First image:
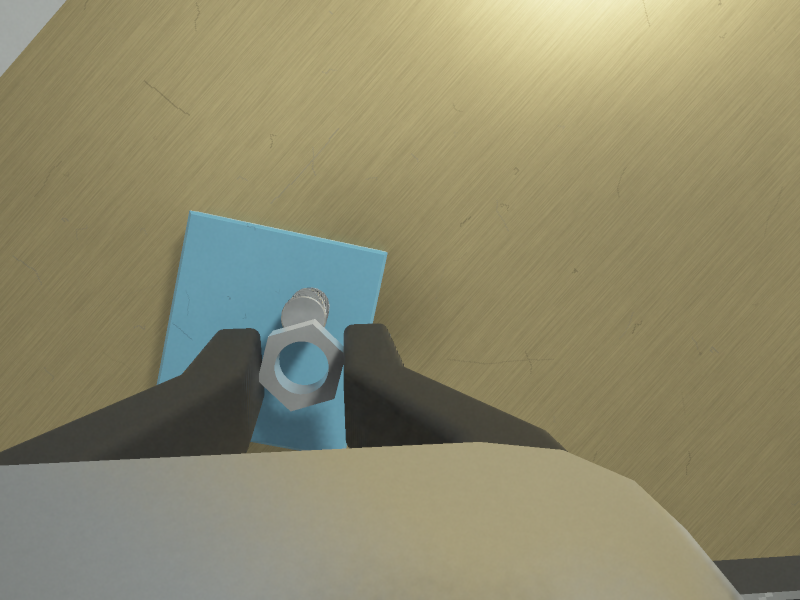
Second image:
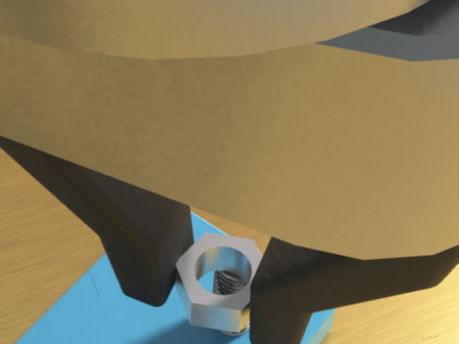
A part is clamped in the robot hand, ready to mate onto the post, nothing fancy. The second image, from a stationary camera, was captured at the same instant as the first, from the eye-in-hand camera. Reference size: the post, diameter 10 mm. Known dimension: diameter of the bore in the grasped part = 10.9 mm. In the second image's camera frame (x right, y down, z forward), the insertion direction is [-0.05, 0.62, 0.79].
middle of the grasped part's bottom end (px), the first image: [304, 360]
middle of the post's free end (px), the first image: [303, 318]
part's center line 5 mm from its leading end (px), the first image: [302, 364]
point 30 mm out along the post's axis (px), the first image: [291, 341]
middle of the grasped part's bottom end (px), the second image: [221, 293]
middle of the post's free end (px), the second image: [239, 259]
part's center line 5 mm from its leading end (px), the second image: [222, 280]
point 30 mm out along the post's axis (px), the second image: [249, 166]
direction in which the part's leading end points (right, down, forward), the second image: [-0.05, 0.62, 0.78]
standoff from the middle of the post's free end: 0.2 mm
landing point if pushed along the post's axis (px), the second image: [221, 294]
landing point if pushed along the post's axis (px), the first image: [304, 359]
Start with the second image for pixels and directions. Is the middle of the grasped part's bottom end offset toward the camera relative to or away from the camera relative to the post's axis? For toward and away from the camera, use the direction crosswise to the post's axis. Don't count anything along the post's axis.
toward
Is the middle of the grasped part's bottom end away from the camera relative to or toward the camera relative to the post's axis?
toward
